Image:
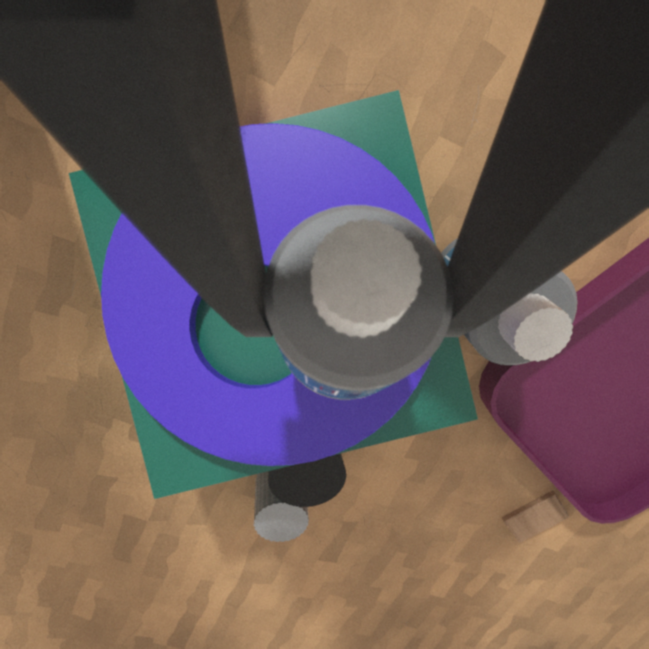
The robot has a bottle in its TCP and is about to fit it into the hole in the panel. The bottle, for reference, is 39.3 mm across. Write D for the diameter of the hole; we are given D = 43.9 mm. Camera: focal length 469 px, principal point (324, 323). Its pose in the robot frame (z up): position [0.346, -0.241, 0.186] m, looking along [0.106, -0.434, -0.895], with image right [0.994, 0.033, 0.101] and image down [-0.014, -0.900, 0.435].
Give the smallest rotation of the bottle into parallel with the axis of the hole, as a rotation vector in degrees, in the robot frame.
[14, -1, 2]
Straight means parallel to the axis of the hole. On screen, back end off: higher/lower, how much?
Higher, 14°
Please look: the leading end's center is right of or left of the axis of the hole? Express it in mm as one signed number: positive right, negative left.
31.2
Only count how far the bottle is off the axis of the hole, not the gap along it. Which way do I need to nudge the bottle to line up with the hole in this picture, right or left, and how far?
Left, 31.2 mm
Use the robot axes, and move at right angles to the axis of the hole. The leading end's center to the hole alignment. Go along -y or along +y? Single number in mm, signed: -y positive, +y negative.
-0.4
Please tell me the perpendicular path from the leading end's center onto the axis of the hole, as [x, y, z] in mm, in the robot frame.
[-31.0, 0.4, -3.8]
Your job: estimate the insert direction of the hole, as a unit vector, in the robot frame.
[0.11, -0.41, -0.91]
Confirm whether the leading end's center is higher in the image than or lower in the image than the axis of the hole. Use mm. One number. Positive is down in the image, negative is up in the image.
1.6
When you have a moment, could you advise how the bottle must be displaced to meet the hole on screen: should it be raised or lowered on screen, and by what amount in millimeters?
Raised, 1.6 mm
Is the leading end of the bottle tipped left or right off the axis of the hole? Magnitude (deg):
Left, 1 deg
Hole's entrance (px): (252, 325)
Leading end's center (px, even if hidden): (344, 333)
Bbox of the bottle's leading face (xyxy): [286, 278, 402, 392]
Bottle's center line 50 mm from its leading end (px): (361, 285)
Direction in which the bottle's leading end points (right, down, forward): [-0.02, 0.21, 0.98]
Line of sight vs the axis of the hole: 9 deg
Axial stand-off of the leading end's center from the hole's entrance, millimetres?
Unclear from nearly end-on: probably 18 to 36 mm. A side view would help.
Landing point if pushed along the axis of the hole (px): (341, 330)
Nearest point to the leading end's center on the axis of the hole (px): (240, 328)
